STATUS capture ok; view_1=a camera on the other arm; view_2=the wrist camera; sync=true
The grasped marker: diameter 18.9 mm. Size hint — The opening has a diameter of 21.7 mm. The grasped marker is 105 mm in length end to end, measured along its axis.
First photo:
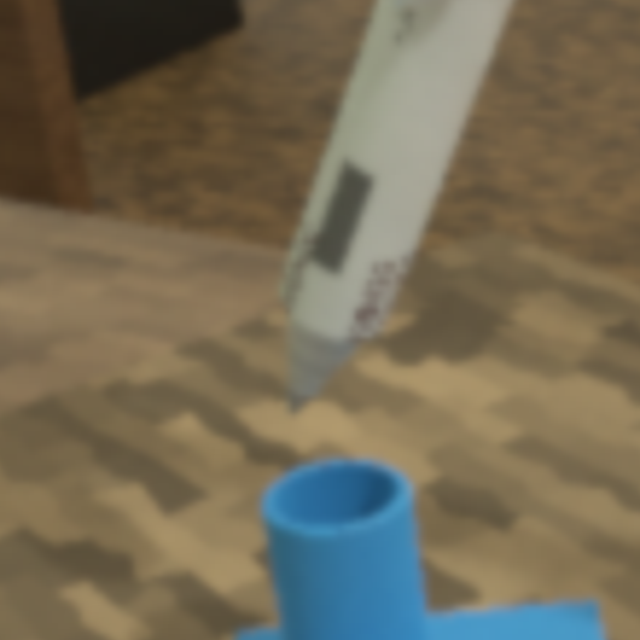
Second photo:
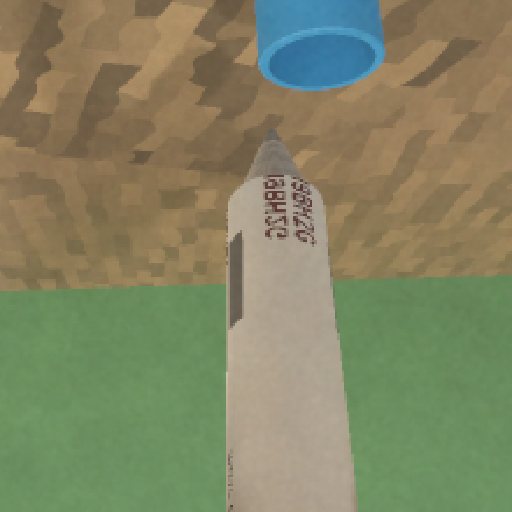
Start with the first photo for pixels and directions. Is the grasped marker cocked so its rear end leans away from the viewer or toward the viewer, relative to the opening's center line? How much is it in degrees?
15 degrees toward
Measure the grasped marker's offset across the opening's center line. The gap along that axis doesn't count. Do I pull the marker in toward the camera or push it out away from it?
Pull it in toward the camera, 16.9 mm.
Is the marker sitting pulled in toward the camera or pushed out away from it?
Pushed out away from the camera, 16.9 mm.
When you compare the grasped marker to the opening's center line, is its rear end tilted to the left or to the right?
Right
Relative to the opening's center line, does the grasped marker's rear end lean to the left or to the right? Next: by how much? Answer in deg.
22 degrees right
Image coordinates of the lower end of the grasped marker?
(293, 411)
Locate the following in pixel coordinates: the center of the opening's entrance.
(335, 494)
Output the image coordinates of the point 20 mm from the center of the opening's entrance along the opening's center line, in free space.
(321, 389)
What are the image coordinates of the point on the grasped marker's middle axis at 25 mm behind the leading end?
(334, 301)
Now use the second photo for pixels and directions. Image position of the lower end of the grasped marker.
(271, 132)
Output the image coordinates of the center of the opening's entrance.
(321, 62)
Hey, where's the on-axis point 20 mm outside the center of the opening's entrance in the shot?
(330, 152)
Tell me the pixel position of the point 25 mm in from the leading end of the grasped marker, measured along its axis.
(275, 212)
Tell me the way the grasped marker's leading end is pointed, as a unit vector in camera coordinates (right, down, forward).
[0.00, -0.68, 0.73]
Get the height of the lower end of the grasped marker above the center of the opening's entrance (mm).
8.5
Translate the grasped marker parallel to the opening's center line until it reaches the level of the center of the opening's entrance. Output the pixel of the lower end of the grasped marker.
(269, 96)
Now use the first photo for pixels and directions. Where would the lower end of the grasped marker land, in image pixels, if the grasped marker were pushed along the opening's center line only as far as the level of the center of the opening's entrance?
(300, 453)
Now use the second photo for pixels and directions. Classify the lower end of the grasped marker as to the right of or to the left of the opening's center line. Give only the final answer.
Left
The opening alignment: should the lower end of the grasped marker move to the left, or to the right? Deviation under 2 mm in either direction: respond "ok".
Right
